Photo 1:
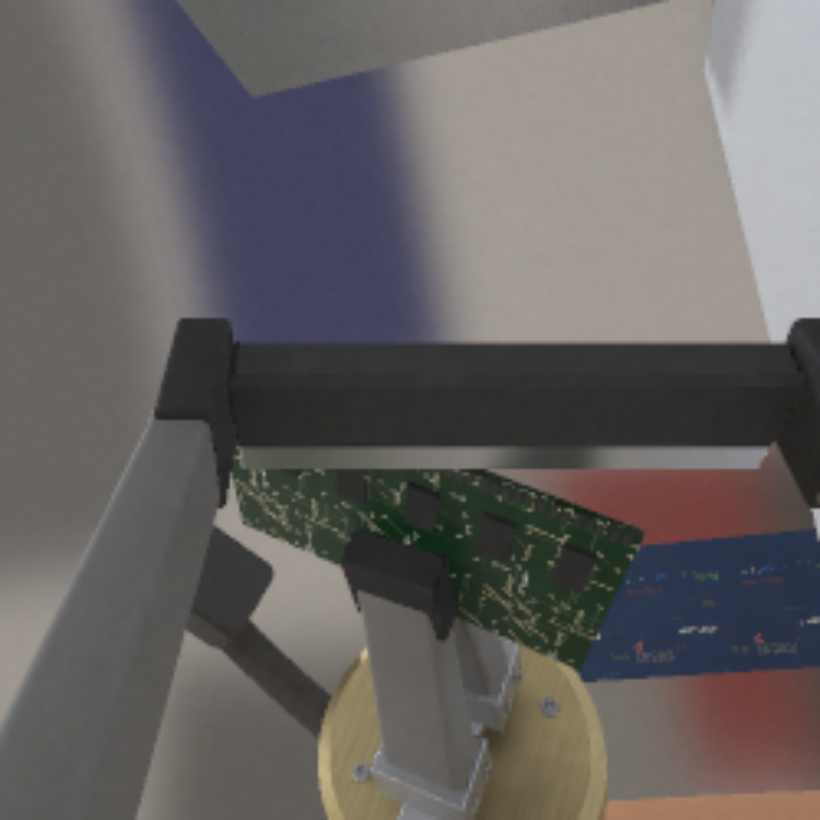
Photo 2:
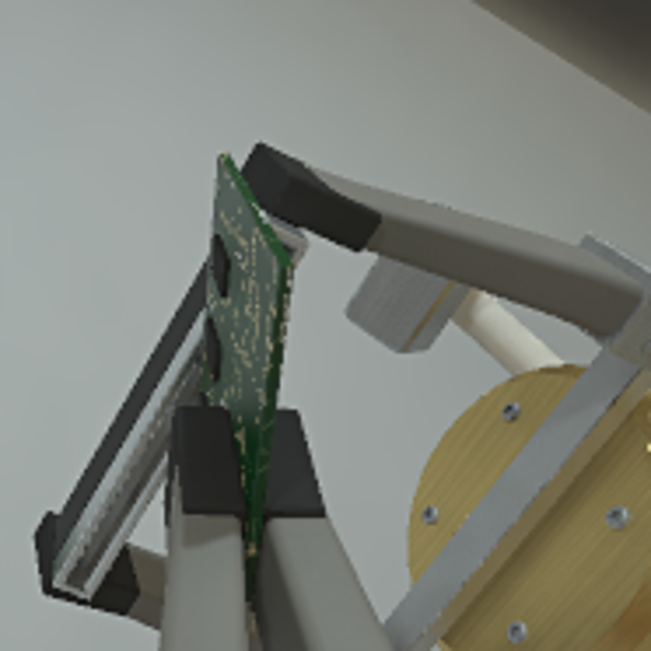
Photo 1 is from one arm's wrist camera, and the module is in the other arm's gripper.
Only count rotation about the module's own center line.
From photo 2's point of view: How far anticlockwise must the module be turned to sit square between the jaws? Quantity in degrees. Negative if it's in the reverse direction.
0

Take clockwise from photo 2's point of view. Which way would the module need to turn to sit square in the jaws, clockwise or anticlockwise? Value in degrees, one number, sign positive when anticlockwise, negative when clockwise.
0
